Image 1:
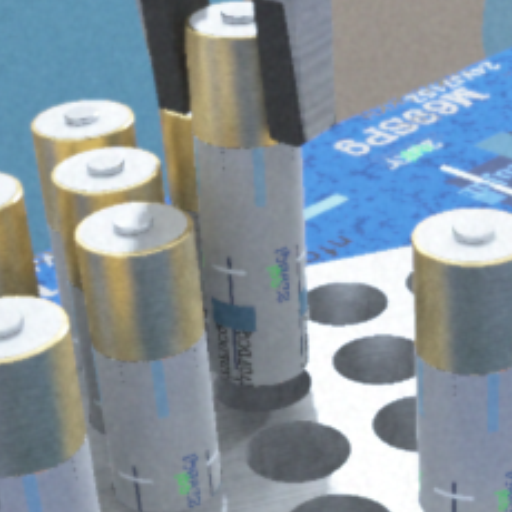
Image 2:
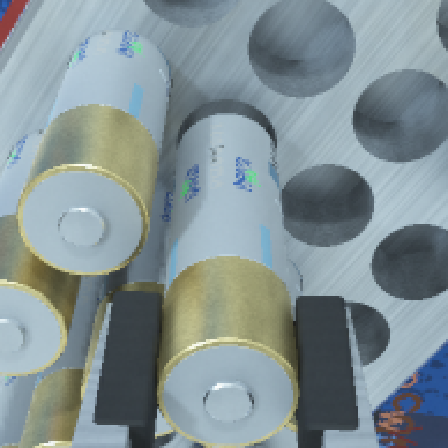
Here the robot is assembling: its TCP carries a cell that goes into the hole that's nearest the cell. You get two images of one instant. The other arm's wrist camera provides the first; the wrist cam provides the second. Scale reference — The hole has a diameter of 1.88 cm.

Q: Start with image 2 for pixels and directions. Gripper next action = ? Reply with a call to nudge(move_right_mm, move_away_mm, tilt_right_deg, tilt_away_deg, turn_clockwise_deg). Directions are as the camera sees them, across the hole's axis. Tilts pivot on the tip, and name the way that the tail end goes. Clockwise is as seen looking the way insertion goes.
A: nudge(0.0, 0.0, -1, 1, 0)
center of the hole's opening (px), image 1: [262, 384]
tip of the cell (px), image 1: [260, 361]
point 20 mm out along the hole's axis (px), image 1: [254, 290]
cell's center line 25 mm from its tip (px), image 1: [253, 239]
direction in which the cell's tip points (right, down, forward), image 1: [0.03, 0.85, 0.53]
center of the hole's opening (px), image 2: [226, 145]
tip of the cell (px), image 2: [226, 158]
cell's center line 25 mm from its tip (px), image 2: [227, 231]
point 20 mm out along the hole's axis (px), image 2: [225, 201]
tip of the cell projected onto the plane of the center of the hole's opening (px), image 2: [226, 145]
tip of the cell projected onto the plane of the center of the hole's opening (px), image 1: [262, 384]
